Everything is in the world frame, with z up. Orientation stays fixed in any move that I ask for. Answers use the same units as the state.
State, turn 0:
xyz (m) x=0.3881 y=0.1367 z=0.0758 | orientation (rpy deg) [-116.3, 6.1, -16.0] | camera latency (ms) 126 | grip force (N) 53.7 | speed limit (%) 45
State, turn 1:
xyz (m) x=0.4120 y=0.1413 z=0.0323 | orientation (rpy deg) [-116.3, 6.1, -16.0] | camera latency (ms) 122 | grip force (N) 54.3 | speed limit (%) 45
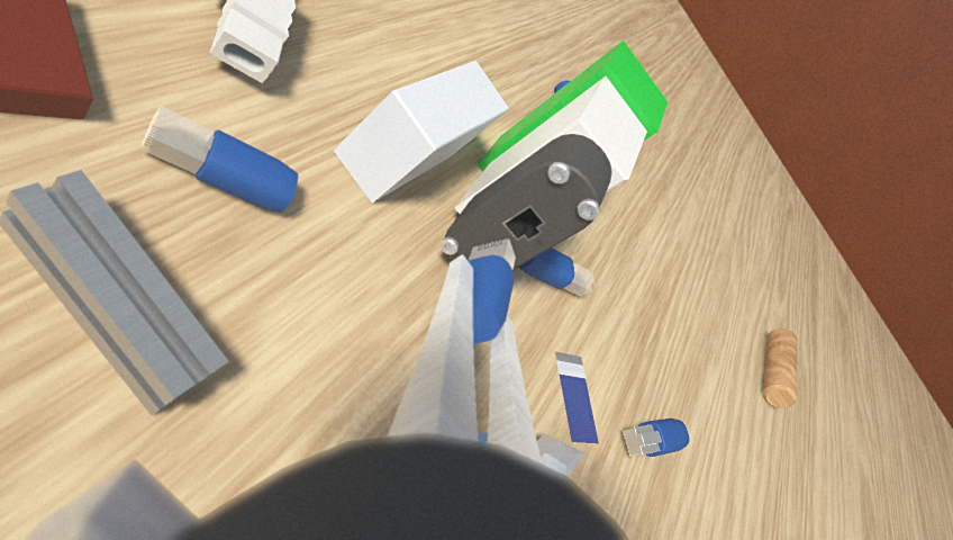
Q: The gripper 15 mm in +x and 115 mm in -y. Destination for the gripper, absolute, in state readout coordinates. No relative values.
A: x=0.4270 y=0.0263 z=0.0323
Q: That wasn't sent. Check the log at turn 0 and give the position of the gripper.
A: x=0.3881 y=0.1367 z=0.0758
